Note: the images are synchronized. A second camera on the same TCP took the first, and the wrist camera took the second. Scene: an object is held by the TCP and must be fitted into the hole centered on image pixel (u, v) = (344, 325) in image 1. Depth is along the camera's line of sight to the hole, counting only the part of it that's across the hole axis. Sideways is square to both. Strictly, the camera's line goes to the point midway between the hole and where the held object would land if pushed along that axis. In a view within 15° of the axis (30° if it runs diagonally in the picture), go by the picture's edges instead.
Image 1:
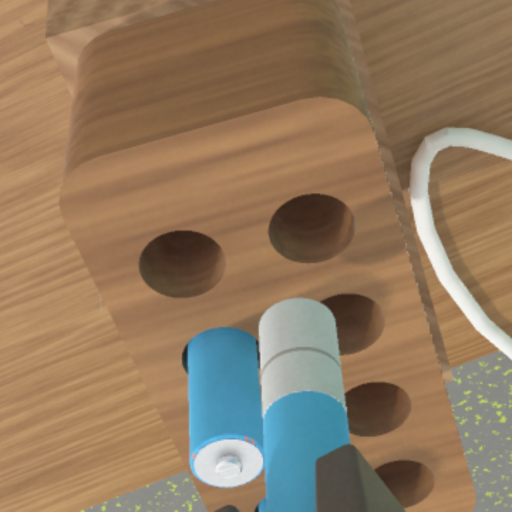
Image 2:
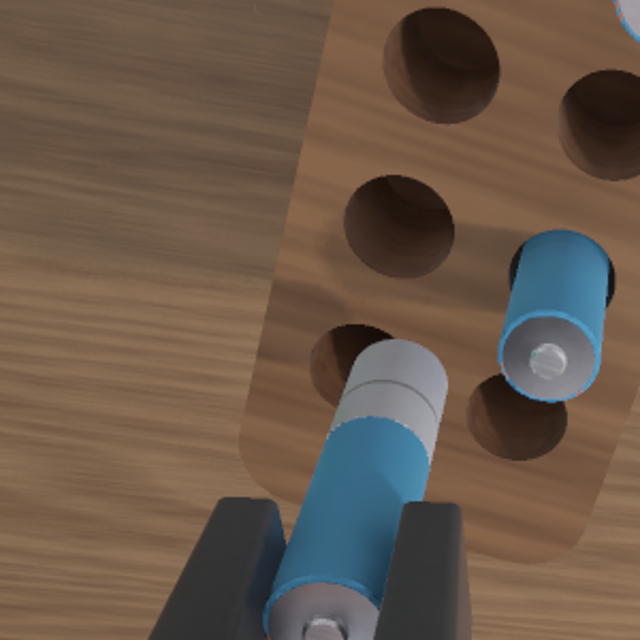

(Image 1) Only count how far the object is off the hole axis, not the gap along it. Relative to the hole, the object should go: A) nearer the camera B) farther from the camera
B
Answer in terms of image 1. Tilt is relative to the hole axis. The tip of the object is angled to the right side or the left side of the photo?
It is angled to the right side.
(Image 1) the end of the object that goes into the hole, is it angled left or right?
right
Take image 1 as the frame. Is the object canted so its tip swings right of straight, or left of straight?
Right
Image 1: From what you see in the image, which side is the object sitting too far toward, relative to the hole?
The left
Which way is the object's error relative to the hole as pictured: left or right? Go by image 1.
Left
